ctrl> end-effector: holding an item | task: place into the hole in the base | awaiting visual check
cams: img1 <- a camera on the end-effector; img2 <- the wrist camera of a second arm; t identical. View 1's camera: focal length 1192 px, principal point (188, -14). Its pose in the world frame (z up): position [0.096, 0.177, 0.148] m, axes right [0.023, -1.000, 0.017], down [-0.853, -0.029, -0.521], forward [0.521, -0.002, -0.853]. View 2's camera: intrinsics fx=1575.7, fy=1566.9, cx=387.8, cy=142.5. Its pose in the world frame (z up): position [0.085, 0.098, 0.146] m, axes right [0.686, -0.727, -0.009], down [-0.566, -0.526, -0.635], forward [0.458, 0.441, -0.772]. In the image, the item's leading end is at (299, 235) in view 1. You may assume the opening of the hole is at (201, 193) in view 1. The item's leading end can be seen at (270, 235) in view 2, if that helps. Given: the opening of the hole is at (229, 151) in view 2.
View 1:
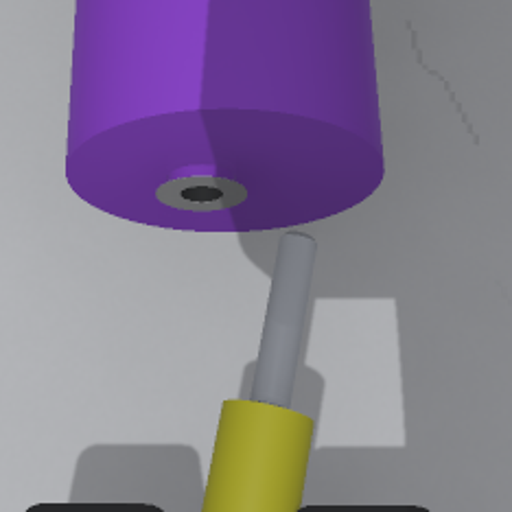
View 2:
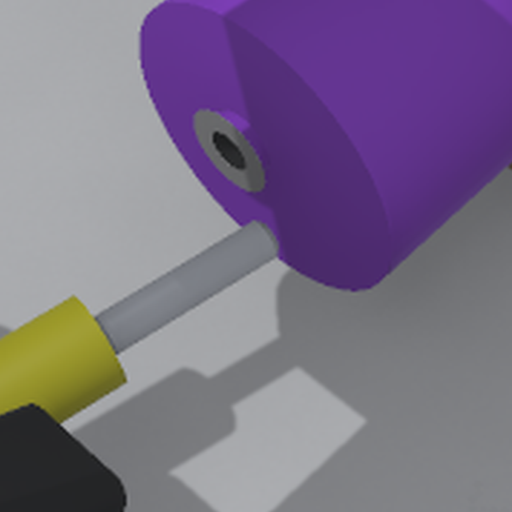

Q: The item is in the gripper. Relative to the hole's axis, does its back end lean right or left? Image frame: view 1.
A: left

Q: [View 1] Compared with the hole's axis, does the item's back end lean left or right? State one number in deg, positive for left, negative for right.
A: 12
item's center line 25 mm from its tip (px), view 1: (254, 488)
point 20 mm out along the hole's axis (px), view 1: (202, 387)

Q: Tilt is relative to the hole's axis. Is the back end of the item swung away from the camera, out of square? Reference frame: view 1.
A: Yes

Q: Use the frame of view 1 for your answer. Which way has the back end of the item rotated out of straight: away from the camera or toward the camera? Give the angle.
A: Away from the camera, 2°

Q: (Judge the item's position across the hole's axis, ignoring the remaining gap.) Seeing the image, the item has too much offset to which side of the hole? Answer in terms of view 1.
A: The right

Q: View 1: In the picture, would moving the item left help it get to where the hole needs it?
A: Yes
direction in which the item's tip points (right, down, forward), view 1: [0.21, -0.86, 0.47]
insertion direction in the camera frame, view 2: [0.67, -0.58, 0.47]
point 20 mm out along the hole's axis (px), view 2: (69, 278)
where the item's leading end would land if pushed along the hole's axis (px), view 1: (297, 194)
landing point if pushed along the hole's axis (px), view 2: (305, 206)
